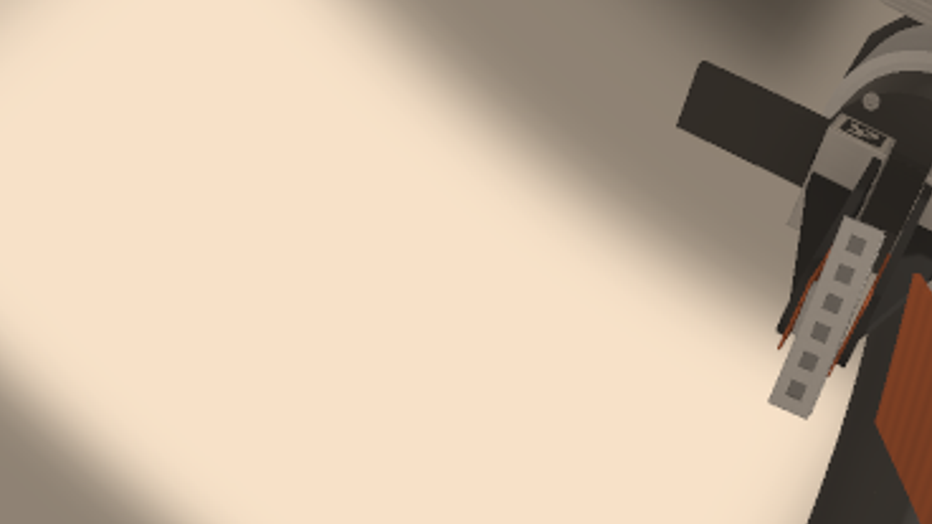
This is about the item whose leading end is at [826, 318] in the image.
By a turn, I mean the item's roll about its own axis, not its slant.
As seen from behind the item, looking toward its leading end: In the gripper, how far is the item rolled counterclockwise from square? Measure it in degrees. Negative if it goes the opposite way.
-5
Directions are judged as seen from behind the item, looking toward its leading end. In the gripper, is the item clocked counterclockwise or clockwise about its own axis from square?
clockwise
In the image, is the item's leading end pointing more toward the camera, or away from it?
toward
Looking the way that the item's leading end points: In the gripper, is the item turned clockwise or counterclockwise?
clockwise
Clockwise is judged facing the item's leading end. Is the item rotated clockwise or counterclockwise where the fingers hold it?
counterclockwise
